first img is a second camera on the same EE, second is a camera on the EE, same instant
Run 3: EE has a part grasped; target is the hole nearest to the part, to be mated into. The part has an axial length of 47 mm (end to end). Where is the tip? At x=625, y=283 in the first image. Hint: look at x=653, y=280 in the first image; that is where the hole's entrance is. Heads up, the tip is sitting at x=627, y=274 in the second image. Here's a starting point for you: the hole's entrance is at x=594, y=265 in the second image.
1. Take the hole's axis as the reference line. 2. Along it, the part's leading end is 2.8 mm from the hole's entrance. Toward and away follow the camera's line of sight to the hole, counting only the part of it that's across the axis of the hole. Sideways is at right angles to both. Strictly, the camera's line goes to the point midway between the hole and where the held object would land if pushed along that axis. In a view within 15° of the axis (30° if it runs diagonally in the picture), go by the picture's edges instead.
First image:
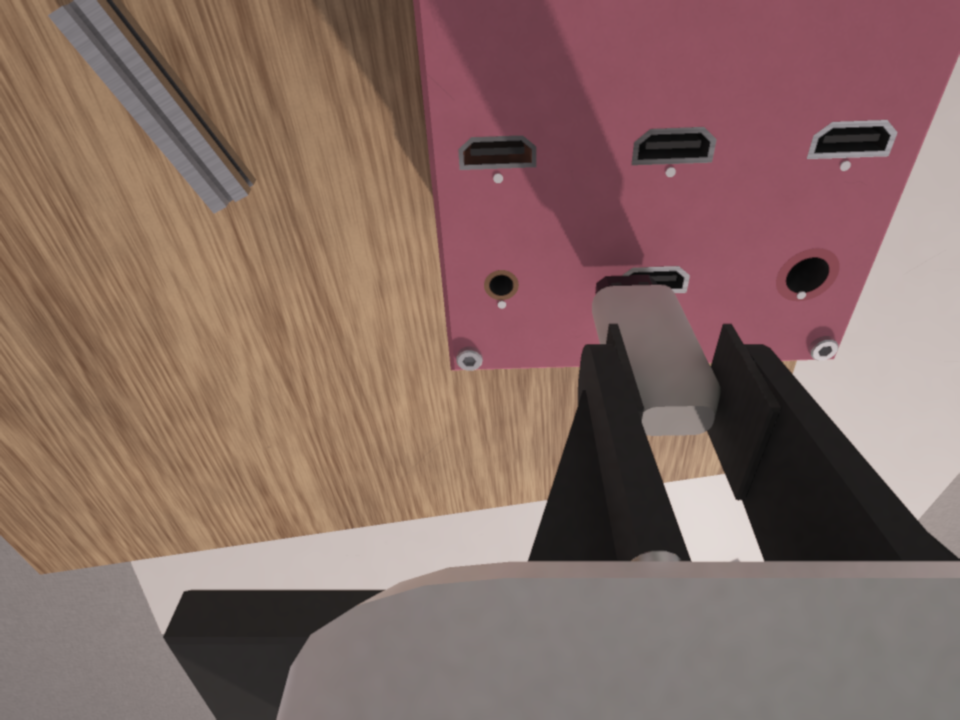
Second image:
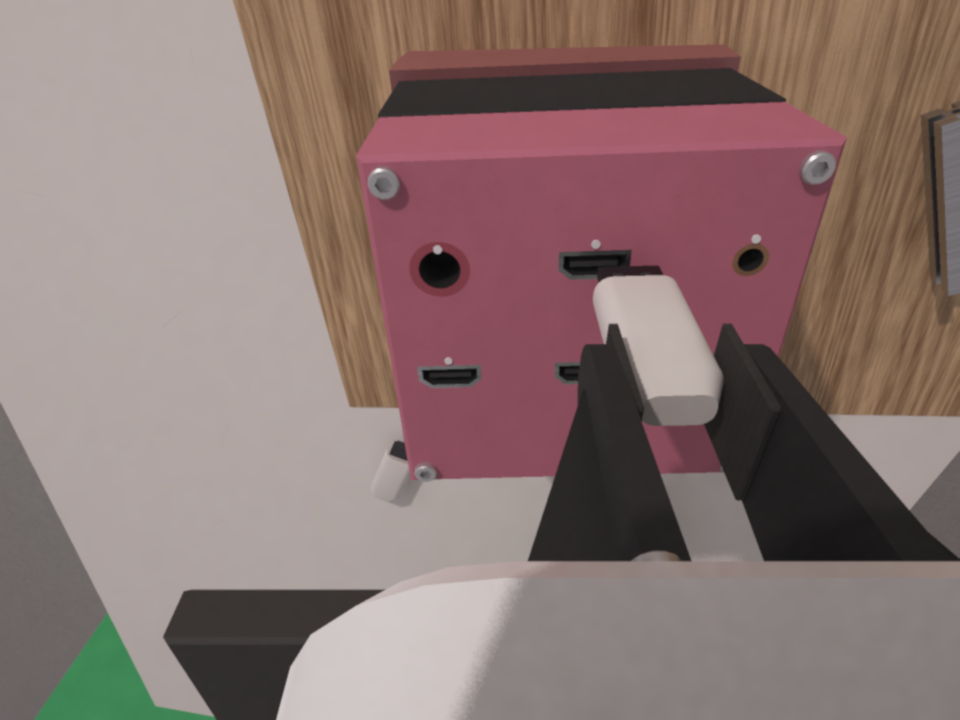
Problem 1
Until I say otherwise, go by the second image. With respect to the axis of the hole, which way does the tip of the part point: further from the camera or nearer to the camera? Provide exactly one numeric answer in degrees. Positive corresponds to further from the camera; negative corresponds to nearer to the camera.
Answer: -1

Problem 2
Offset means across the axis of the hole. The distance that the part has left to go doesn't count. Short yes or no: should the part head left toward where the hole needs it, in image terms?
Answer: Yes

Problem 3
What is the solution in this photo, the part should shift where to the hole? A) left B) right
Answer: A

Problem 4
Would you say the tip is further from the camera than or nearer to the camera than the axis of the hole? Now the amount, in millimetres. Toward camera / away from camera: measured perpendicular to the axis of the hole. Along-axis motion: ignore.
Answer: further, 3.8 mm

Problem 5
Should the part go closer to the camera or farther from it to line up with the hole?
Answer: Closer

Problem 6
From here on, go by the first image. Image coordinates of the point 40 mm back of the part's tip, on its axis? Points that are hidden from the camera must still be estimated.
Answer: x=665, y=393

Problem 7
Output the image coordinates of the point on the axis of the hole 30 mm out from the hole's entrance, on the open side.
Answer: x=686, y=357

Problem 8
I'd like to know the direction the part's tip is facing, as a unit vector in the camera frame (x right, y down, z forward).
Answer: [0.00, -0.60, 0.80]

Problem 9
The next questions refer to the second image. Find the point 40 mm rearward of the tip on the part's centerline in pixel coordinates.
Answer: x=668, y=382

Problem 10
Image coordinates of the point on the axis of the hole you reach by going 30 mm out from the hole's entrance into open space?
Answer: x=616, y=335

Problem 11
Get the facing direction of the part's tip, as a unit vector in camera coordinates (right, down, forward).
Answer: [0.00, -0.60, 0.80]

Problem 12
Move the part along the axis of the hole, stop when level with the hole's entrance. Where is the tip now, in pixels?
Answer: x=624, y=268

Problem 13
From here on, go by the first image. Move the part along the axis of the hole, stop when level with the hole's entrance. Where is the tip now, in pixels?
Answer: x=623, y=277

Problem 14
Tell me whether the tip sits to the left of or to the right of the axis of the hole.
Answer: left

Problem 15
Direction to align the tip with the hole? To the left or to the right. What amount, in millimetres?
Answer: right, 6.2 mm

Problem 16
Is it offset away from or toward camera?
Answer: Toward

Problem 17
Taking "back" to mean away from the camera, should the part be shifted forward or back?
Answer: back
